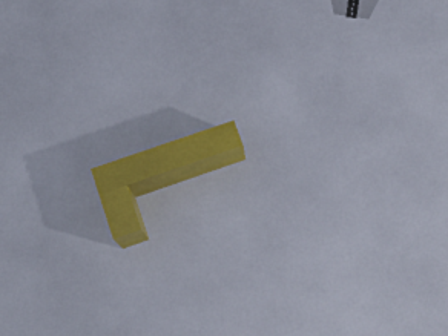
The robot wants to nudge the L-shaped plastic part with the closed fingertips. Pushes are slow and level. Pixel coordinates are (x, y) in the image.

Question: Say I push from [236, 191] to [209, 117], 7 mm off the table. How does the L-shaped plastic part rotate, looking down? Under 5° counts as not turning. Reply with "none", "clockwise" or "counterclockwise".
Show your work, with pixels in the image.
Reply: In the image, it goes mostly up.
The center of mass is at [159, 176].
The push's line passes right of the center of mass.
Pushing up, right of the center of mass, turns it counterclockwise.
Answer: counterclockwise
